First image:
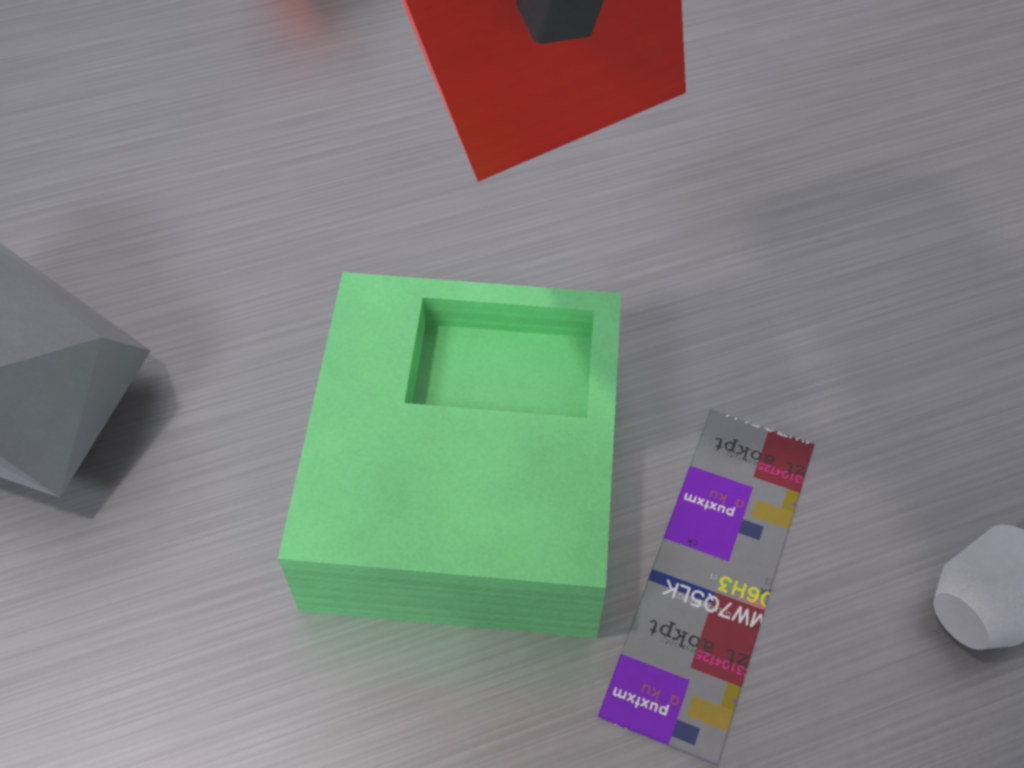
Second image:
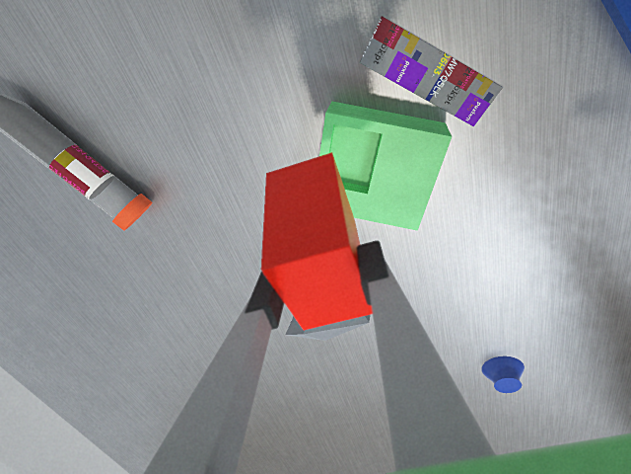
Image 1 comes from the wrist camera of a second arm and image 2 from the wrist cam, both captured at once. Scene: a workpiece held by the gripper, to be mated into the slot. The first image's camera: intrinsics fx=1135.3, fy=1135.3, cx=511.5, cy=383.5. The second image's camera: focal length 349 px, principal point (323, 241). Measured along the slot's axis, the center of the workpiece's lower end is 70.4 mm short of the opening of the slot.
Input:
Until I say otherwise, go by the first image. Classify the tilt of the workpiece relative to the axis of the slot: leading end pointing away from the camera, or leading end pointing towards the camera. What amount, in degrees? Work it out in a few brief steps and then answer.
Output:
If it were straight, the workpiece would be seen about 49° from end-on
It's seen about 35° from end-on
Its back end leans 49 - 35 = 14° towards the camera, so its leading end points away from the camera
Final answer: 14° away

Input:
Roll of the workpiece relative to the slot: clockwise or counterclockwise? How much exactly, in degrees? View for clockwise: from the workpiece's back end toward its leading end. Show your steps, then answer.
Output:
Across its leading end, its midline runs from (451, 119) to (653, 32)
Matched to the slot, that would run from (445, 80) to (662, 72)
So it's rolled about 25° counterclockwise
Final answer: 25° counterclockwise

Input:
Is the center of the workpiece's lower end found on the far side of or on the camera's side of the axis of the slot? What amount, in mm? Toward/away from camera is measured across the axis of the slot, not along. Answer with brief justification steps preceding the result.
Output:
The first image: leading end at (552, 76), slot at (501, 355)
The second image: leading end at (313, 198), slot at (351, 161)
Let g be the gap along the axis, d the offset away from the first image's camera, and s the offset to the right in the first image
s ≈ 8.9 mm
In the first image it looks 50.1 mm out along the axis: 0.57 g + 0.82 d - 0.02 s = 50.1
In the second image it looks -13.0 mm across the axis (right is positive): -1.0 d - 0.09 s = -13.0
Solving: g = 70.7 mm, d = 12.2 mm
Final answer: 12.2 mm to the far side

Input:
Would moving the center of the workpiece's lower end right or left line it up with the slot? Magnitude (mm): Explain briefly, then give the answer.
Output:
Leading end at (552, 76), slot at (501, 355)
Gap along the axis ≈ 70.4 mm
Pushed straight in, it lands at (541, 312)
Its miss has a component of 39.1 px right
Scale that way ≈ 4.38 px/mm
Offset = 39.1 / 4.38 = 8.9 mm
Final answer: 8.9 mm left

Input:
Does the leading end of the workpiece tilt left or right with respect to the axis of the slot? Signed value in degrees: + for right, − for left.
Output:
10

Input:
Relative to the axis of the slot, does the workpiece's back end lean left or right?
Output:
Left
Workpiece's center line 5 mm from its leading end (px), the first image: (548, 59)
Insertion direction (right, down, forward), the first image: [0.00, 0.55, 0.83]
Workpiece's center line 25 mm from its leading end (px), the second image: (317, 237)
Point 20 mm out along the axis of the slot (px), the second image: (348, 174)
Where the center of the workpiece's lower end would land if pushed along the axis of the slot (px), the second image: (333, 144)
